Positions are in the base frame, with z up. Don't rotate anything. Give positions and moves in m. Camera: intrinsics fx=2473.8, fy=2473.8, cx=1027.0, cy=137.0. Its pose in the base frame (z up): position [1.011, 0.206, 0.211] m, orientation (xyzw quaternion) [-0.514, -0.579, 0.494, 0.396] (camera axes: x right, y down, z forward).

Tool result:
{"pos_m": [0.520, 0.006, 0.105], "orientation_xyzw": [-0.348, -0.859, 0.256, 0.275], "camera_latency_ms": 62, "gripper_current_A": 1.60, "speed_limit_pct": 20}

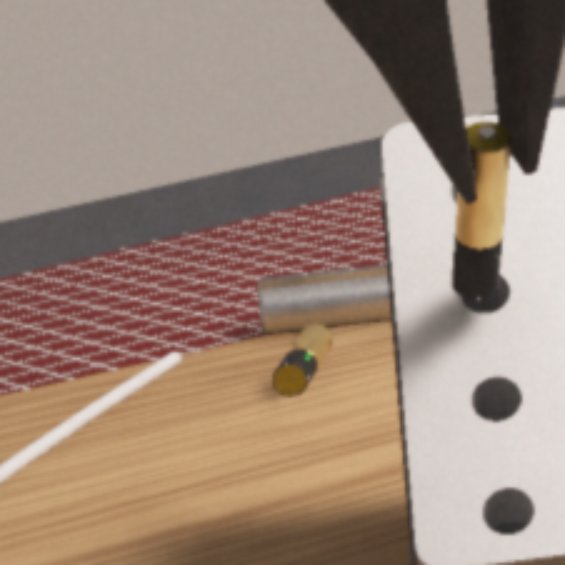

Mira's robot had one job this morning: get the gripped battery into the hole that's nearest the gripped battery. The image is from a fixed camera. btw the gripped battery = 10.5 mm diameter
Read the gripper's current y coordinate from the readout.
0.006

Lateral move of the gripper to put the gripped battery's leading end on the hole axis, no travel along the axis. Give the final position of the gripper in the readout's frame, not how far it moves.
[0.519, 0.008, 0.106]
